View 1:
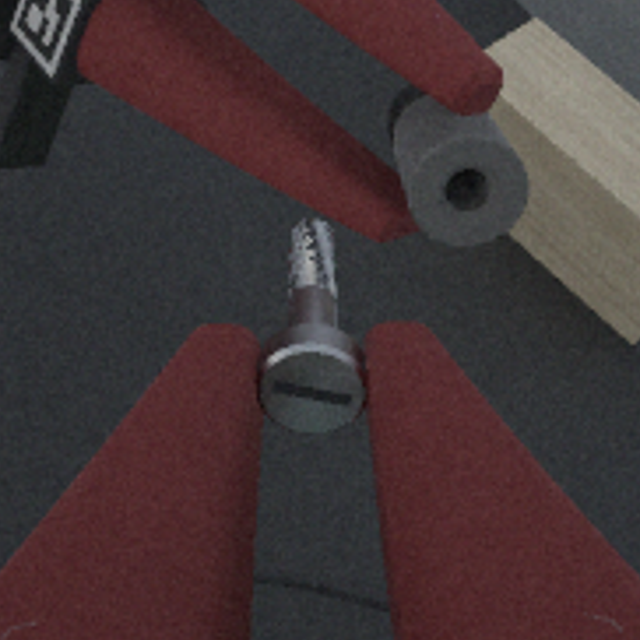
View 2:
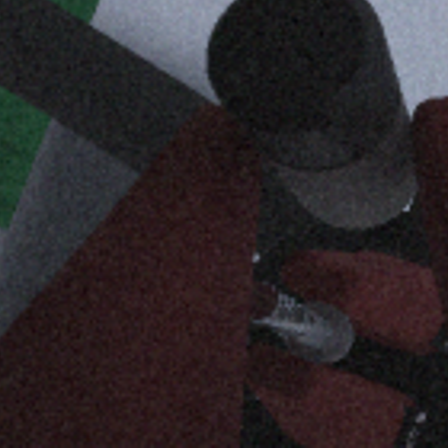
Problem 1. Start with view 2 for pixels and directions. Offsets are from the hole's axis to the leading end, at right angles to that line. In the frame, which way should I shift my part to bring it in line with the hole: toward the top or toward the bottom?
top
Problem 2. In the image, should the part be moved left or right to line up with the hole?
Right
